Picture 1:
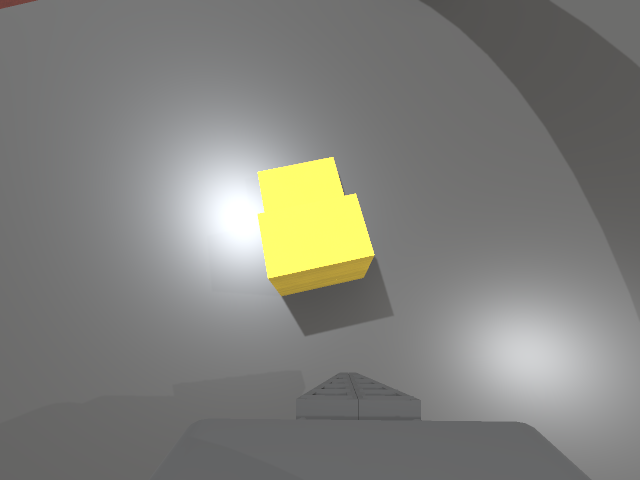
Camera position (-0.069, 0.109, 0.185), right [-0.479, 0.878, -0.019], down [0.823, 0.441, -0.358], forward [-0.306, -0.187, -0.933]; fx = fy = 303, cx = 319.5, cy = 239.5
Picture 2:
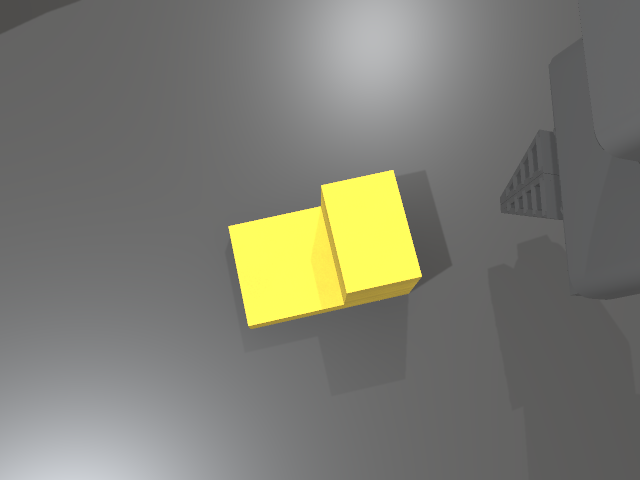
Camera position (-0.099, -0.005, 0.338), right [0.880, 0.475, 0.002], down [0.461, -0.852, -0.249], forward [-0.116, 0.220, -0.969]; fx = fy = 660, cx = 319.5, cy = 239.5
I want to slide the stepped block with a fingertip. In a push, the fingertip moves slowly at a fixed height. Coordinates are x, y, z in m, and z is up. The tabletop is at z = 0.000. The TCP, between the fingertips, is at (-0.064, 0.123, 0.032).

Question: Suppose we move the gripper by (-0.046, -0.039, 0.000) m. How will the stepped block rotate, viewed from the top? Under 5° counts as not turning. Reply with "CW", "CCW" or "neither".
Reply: neither
